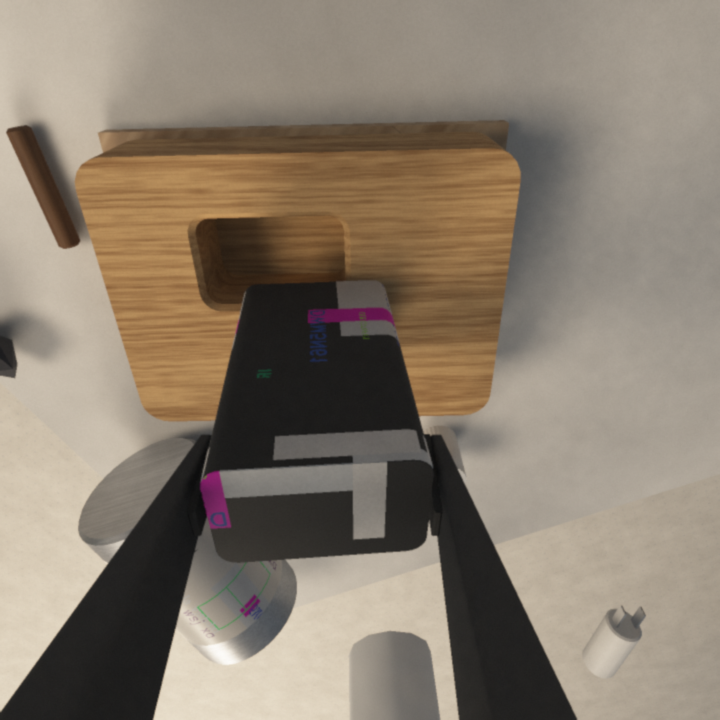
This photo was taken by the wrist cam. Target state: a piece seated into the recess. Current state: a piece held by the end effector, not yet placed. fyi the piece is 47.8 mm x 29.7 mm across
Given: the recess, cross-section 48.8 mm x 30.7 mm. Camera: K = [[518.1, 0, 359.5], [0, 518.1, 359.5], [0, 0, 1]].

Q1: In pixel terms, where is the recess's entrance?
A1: (272, 264)
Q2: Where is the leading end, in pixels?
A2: (317, 320)
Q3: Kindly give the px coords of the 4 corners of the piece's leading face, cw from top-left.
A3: (242, 284), (385, 279), (383, 353), (253, 358)
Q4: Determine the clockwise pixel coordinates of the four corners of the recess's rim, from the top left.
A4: (190, 220), (343, 217), (346, 303), (208, 306)
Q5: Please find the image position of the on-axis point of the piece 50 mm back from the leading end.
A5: (318, 411)
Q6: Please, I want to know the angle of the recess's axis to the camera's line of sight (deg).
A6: 24°
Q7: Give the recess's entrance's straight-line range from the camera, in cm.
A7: 18.0 cm
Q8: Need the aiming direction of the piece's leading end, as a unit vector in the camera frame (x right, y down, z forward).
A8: [-0.08, -0.56, 0.83]
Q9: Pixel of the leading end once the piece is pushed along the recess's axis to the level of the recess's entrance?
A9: (317, 316)
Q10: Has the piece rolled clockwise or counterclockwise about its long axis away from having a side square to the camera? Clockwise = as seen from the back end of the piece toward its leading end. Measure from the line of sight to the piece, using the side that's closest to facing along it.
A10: Counterclockwise
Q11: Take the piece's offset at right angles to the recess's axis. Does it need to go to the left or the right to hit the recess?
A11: left
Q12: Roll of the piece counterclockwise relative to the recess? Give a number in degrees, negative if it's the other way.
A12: -1
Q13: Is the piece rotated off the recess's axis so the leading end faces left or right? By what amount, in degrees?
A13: Left, 4°
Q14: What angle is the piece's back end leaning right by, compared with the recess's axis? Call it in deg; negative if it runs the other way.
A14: 4
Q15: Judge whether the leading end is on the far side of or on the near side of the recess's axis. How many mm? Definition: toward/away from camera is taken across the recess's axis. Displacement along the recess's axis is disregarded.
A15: Far side, 15.2 mm
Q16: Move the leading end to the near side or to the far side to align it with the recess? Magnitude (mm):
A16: Near side, 15.2 mm
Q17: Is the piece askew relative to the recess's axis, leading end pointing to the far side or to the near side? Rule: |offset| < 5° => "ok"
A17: ok
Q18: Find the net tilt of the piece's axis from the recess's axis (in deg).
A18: 4°
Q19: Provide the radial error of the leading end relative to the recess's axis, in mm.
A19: 24.4 mm
